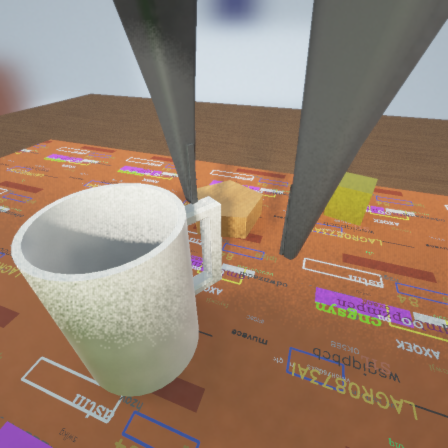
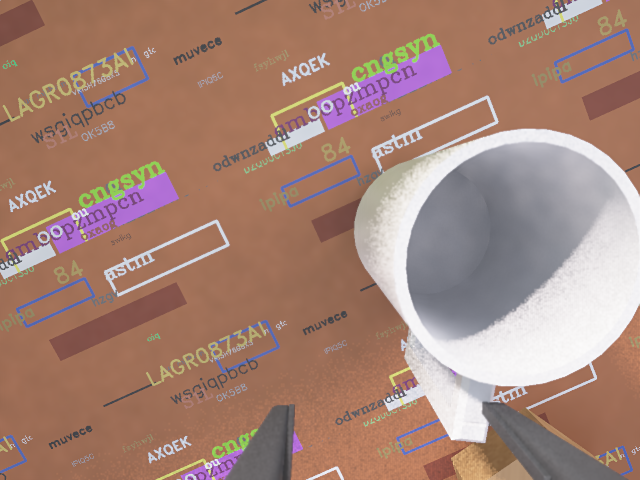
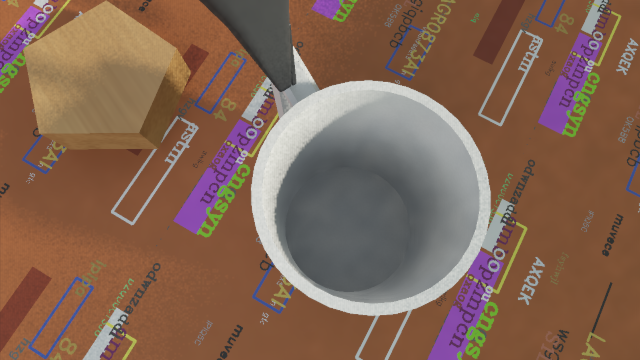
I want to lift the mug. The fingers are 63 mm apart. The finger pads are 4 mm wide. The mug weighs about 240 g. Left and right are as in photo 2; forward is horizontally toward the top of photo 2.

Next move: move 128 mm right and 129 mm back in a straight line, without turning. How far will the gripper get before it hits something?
All the way
